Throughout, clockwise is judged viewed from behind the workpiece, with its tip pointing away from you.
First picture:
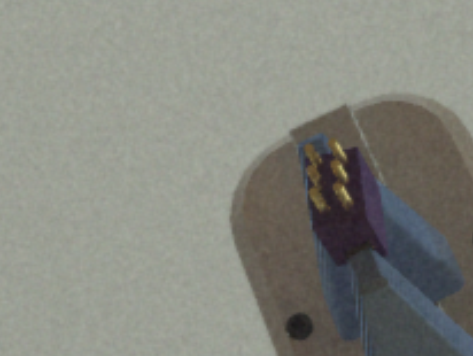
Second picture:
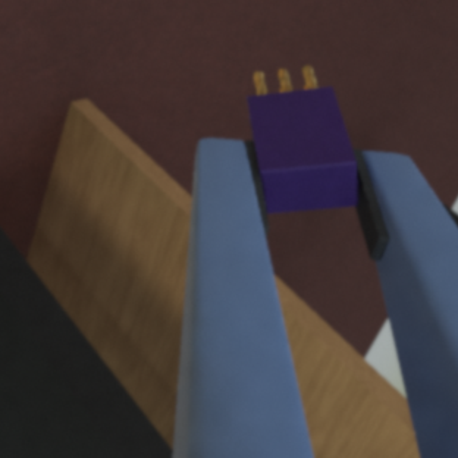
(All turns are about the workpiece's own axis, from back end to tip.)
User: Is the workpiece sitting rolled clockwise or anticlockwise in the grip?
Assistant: Anticlockwise
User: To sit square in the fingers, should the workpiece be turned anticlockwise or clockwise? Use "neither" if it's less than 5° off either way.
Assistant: Clockwise
